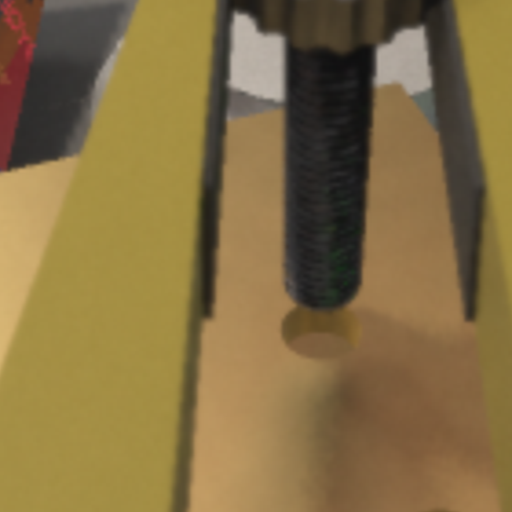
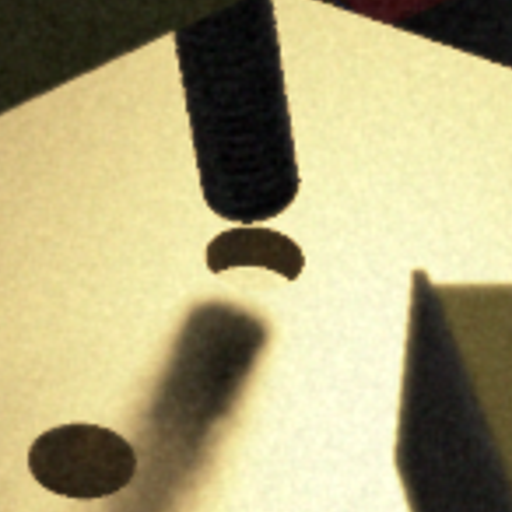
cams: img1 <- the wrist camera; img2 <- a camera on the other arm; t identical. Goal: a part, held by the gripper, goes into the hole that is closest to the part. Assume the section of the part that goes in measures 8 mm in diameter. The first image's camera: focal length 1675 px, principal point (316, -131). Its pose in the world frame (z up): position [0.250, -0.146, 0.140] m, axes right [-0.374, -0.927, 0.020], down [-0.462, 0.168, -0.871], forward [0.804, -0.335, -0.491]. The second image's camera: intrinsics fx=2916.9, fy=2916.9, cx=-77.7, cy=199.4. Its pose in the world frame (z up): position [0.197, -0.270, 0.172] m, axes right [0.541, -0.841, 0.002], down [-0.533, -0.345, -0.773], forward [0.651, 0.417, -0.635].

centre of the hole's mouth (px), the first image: (321, 329)
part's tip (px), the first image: (322, 280)
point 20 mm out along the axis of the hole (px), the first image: (325, 174)
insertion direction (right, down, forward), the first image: [-0.02, 0.87, 0.49]
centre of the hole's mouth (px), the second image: (254, 257)
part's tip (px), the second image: (251, 189)
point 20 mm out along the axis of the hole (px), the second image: (273, 61)
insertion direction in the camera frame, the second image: [0.00, 0.77, 0.64]
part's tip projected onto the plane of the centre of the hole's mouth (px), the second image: (244, 262)
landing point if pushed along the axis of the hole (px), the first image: (320, 337)
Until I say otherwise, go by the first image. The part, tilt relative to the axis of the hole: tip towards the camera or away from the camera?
away
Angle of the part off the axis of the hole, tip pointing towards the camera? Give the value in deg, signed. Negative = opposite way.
-14
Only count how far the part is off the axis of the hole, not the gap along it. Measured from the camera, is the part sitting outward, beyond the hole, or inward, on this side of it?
Inward
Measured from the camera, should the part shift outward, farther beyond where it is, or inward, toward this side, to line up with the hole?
Outward
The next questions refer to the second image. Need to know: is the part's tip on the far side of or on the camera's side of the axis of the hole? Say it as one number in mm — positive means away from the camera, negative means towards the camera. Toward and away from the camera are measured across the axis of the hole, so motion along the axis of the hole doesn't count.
-0.7
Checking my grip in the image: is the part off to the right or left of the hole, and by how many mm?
Left, 0.8 mm
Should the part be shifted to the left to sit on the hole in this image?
No
